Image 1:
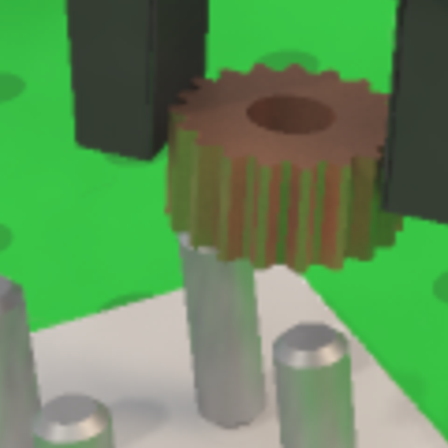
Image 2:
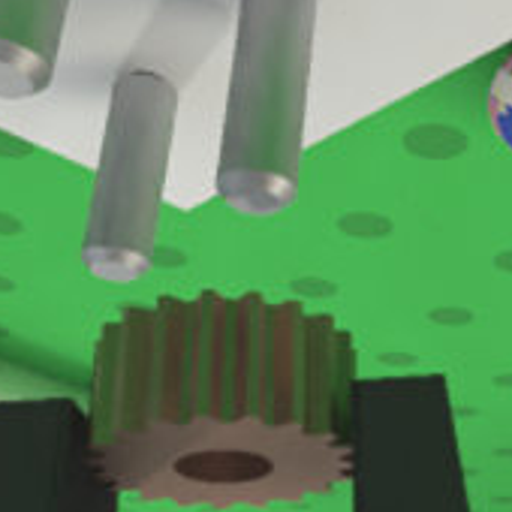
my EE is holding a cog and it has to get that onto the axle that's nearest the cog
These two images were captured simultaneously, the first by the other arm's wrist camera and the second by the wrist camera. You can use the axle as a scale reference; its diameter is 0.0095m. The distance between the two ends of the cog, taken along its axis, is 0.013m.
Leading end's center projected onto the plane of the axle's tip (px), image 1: (296, 342)
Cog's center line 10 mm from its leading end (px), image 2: (225, 437)
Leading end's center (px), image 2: (228, 352)
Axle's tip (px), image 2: (254, 201)
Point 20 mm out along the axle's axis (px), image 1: (297, 195)
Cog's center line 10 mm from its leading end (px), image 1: (289, 140)
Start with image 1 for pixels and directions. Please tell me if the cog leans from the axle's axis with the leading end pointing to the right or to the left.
Left
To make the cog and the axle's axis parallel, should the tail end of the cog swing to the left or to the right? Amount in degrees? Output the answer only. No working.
Left, 8 deg
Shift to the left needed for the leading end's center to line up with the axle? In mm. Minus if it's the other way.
-1.7
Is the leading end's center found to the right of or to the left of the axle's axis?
Left
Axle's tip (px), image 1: (309, 336)
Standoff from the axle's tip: 17.9 mm
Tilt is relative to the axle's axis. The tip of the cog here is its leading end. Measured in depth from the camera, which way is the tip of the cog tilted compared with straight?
Toward the camera
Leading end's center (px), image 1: (284, 216)
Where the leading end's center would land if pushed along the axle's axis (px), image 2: (246, 208)
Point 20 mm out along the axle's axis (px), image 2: (234, 365)
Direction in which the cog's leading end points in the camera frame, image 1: [-0.10, 0.86, 0.51]
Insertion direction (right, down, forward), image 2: [0.06, -0.92, 0.39]
